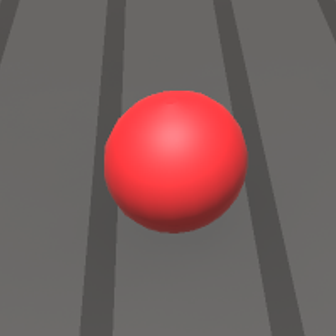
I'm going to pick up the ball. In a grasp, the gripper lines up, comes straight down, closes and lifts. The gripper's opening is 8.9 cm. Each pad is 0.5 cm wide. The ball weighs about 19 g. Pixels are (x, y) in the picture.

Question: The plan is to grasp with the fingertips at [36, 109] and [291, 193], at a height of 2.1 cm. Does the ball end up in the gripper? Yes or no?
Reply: Yes
